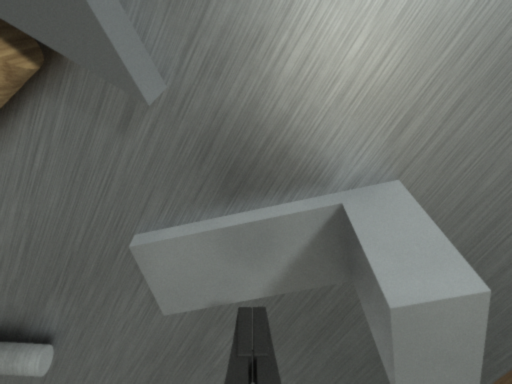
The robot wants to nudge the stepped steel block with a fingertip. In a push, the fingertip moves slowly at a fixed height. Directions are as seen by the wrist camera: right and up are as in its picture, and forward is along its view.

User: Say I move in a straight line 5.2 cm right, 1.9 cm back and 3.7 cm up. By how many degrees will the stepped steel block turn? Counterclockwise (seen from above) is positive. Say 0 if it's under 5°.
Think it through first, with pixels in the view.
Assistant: The push goes from (252, 320) to (392, 238).
In the view, it goes mostly right.
The center of mass is at (340, 269). Projected to the push's height, it's at (345, 285).
The push's line passes above the center of mass.
Pushing right, above the center of mass, turns it clockwise.
Answer: -13

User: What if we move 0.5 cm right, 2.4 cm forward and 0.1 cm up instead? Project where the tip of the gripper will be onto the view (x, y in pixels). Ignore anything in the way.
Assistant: (263, 300)

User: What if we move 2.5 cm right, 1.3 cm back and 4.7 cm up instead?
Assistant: (317, 211)
